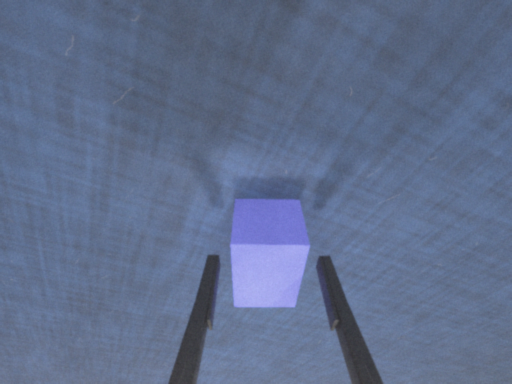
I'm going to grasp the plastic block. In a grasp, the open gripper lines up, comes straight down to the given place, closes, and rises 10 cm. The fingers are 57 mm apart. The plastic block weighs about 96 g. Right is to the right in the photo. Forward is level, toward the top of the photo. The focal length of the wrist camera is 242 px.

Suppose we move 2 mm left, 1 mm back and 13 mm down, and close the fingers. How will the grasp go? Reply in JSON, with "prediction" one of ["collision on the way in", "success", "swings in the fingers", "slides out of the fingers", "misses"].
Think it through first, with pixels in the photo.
Open fingertips: [218, 244] and [309, 244]
Their height above the table: 22 mm
Way in: clear.
The fingers overlap it by 16 mm from their tips.
Width at the pads: 41 mm
Once gripped, the pads press on it head-on.
Weight: about 96 g
Center of mass: [265, 254], 15 mm horizontally from the middle of where it's gripped
The pads can hold that.
Answer: {"prediction": "success"}
